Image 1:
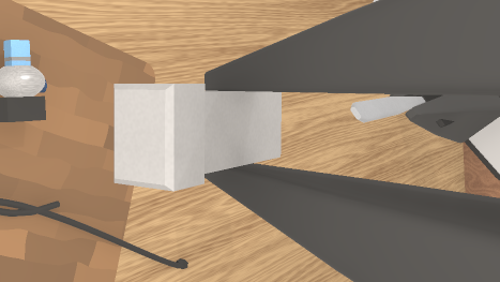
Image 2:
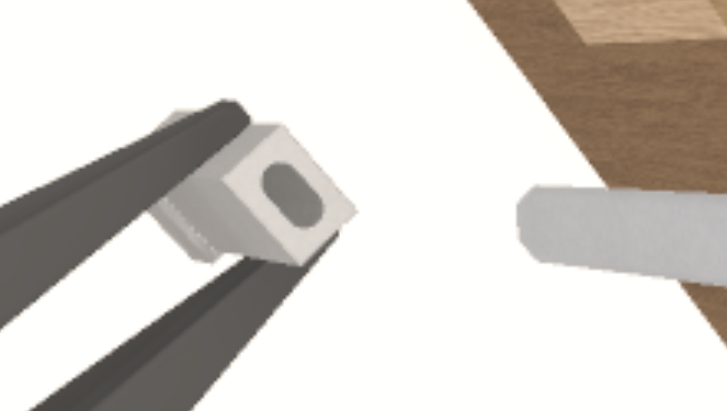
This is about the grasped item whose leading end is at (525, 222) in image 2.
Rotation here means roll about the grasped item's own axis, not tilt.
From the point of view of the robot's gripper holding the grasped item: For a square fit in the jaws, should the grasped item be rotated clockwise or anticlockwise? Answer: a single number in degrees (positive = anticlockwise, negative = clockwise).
-4
